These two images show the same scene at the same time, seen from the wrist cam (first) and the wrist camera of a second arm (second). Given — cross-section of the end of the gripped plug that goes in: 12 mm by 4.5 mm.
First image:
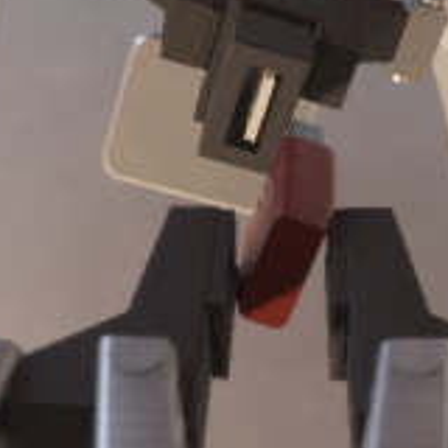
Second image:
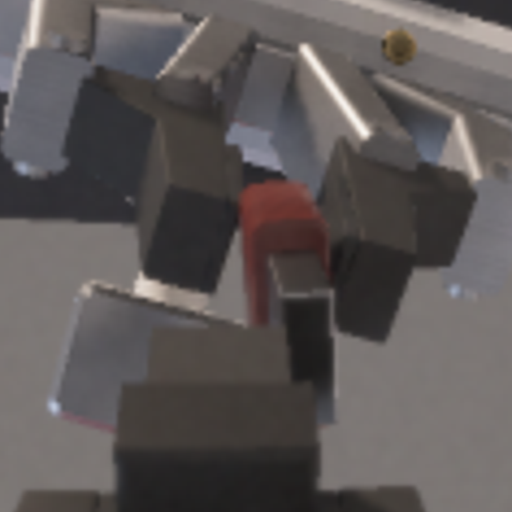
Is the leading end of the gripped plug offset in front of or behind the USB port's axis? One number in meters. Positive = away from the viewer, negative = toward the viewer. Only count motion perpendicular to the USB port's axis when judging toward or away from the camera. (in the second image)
-0.0049
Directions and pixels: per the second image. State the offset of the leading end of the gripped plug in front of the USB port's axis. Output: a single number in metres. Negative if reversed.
0.0049
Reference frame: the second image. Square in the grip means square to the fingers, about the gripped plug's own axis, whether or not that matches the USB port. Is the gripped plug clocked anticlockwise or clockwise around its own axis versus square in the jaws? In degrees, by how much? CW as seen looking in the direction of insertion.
20 deg clockwise
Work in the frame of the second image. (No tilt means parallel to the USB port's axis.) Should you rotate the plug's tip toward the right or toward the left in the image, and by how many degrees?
Toward the left, 4°
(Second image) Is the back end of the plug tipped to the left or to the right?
left
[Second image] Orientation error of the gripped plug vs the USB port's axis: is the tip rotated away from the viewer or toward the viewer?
Toward
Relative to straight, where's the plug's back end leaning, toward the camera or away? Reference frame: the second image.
It's leaning away from the camera.
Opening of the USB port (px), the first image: (253, 110)
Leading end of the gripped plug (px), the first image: (294, 161)
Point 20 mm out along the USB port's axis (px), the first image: (246, 182)
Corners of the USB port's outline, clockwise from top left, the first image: (248, 64), (284, 75), (257, 154), (223, 144)
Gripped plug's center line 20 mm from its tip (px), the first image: (285, 227)
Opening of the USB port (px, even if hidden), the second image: (220, 424)
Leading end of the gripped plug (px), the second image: (309, 362)
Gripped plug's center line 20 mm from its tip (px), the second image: (284, 283)
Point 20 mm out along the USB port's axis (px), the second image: (221, 325)
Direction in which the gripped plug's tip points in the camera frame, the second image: [0.09, 0.27, -0.96]
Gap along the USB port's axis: 0.0009 m
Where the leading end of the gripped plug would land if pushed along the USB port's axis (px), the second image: (310, 367)
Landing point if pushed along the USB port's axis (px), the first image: (294, 158)
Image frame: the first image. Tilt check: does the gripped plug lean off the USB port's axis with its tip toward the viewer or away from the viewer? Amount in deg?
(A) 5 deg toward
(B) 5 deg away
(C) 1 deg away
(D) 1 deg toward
B
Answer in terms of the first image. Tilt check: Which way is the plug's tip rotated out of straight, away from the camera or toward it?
The tip is rotated 5° away from the camera.
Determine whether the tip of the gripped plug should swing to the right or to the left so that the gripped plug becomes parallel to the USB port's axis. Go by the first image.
Left
